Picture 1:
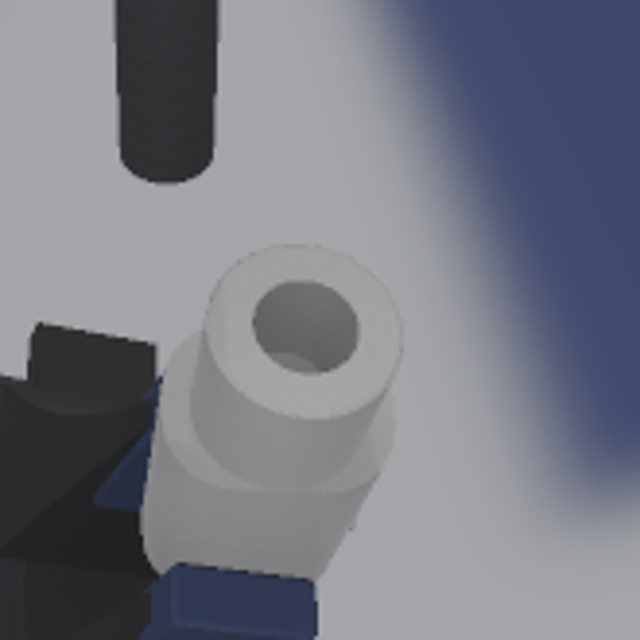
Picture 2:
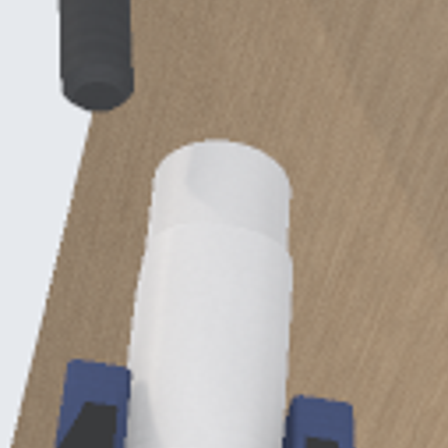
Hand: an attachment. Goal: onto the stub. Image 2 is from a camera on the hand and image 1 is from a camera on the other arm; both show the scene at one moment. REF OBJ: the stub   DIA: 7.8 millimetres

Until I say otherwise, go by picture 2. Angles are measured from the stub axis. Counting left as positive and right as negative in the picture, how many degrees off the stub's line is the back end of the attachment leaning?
8°
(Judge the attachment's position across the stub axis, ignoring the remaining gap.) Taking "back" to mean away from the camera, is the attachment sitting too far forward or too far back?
too far back
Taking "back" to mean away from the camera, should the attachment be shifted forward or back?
forward
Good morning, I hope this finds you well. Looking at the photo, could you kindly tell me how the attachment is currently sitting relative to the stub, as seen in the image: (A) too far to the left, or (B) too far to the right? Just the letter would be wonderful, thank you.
B
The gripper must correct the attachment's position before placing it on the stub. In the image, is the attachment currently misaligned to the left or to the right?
To the right
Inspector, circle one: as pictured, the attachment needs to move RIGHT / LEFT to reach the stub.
Left
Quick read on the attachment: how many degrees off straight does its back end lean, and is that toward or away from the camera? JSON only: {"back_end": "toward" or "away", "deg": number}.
{"back_end": "toward", "deg": 6}
